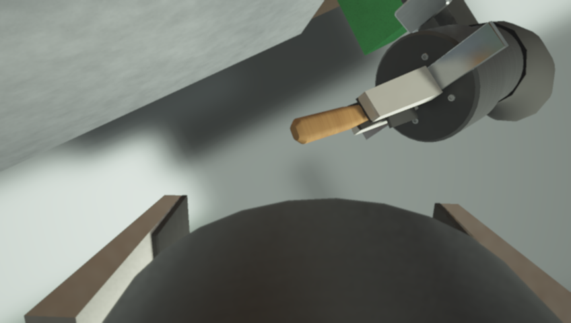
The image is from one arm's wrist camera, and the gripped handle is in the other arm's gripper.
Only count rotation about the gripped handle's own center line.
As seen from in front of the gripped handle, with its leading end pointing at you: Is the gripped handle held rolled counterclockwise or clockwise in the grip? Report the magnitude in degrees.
11 degrees clockwise
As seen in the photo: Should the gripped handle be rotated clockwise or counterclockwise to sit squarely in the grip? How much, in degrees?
11 degrees counterclockwise
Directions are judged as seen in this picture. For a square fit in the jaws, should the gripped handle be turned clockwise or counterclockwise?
counterclockwise
